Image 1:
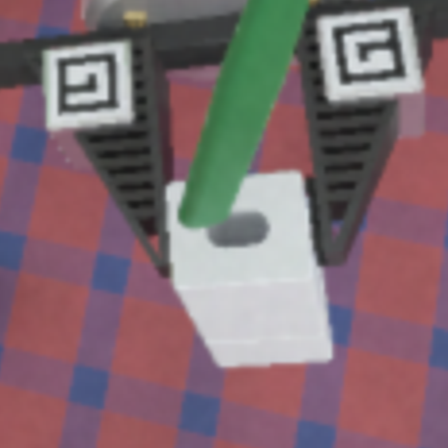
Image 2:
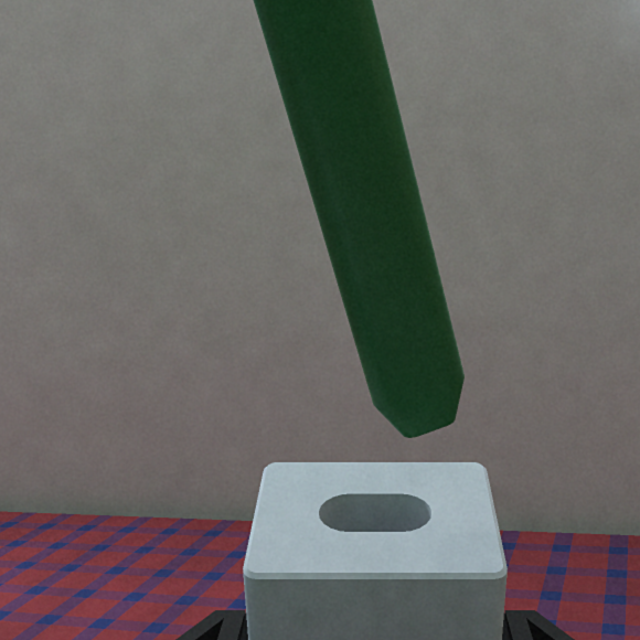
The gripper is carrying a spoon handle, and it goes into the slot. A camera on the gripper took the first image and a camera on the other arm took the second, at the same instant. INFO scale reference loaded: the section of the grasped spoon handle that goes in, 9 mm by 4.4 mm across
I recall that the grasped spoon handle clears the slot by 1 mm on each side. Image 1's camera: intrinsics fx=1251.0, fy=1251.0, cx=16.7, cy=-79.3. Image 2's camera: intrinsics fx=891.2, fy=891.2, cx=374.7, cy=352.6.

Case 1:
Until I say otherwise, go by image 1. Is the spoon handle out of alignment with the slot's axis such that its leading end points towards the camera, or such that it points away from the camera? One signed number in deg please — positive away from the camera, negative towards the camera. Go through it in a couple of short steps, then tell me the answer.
Leading end at (200, 220)
50 mm back along its center line: (244, 97)
If it were straight, that would be at (148, 98)
The difference has a component of 28.6 px towards the camera
At about 6.84 px/mm, that's 28.6 / 6.84 = 4.2 mm
Its rear end leans asin(4.2 / 50) = 5° that way, so its leading end points away from the camera
Answer: 5
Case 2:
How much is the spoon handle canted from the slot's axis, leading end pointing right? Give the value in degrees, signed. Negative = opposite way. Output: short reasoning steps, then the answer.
Leading end at (200, 220)
50 mm back along its center line: (244, 97)
If it were straight, that would be at (148, 98)
The difference has a component of 89.6 px right
At about 7.46 px/mm, that's 89.6 / 7.46 = 12.0 mm
Its rear end leans asin(12.0 / 50) = 14° that way, so its leading end points left
Answer: -14
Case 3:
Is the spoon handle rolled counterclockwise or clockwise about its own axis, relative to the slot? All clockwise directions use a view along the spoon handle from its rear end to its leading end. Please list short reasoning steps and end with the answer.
Across its leading end, its midline runs from (185, 224) to (216, 216)
Matched to the slot, that would run from (184, 220) to (217, 220)
So it's rolled about 14° counterclockwise
Answer: Counterclockwise
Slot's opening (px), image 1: (237, 228)
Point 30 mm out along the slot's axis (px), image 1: (213, 165)
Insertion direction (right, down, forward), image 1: [0.26, 0.52, 0.81]
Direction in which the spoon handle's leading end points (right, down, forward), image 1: [0.01, 0.53, 0.85]
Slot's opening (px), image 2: (375, 512)
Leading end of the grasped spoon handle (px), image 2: (428, 425)
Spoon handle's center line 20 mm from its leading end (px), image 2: (375, 229)
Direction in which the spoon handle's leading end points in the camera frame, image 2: [0.25, 0.88, 0.40]
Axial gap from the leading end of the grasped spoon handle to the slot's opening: 9.1 mm
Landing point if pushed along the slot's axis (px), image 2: (426, 505)
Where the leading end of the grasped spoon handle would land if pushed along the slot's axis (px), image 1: (208, 238)
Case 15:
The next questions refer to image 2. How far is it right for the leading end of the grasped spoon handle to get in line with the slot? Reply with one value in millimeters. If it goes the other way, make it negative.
-5.0
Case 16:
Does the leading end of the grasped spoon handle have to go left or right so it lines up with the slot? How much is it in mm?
5.0 mm left
